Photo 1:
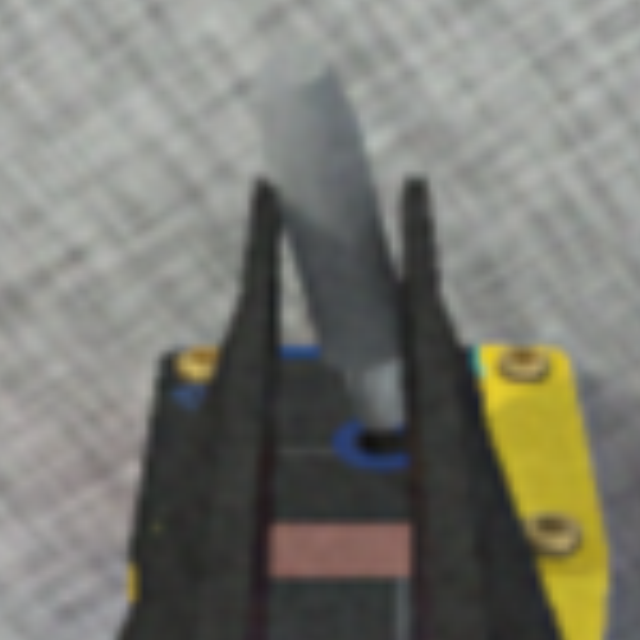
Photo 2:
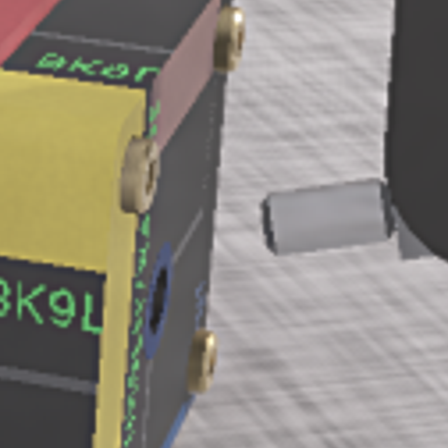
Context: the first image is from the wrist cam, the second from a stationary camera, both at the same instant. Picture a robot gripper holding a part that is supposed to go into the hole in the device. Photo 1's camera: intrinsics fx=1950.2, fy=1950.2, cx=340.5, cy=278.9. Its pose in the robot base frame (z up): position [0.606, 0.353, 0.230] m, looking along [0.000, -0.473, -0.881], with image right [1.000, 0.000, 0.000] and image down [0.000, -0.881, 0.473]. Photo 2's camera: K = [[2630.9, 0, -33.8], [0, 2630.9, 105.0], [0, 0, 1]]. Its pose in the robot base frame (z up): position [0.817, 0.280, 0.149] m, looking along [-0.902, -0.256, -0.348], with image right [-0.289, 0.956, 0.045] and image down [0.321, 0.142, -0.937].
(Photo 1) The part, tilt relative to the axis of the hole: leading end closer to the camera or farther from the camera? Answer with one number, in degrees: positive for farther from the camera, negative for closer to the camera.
14

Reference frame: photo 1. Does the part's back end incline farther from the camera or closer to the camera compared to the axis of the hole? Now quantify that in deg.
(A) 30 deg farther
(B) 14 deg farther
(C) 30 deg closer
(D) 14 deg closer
D

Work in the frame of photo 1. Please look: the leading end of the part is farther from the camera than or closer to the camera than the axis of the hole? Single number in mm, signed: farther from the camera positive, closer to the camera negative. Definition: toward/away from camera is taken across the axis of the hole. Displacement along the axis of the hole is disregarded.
-8.5

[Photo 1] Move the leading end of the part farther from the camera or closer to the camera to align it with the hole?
Farther

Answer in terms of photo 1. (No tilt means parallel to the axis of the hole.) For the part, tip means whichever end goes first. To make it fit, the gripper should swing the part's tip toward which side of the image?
Left

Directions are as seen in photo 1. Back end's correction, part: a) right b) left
a
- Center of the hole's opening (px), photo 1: (381,441)
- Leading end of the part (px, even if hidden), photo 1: (384,416)
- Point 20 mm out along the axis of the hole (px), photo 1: (383,277)
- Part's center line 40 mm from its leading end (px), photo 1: (302,104)
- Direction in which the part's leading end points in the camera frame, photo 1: [0.19, 0.73, 0.66]
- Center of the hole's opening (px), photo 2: (158,300)
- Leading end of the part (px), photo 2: (263,226)
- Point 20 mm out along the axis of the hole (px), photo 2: (386,338)
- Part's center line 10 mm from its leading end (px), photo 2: (380,209)
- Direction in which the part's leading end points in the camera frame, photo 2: [-0.98, 0.15, 0.15]
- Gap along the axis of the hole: 8.7 mm
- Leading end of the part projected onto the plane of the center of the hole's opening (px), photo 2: (164,210)
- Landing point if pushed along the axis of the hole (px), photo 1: (383,487)

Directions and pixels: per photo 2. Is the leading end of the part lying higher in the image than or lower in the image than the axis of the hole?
Higher

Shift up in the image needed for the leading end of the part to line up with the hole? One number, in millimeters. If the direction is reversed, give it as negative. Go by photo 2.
-7.8
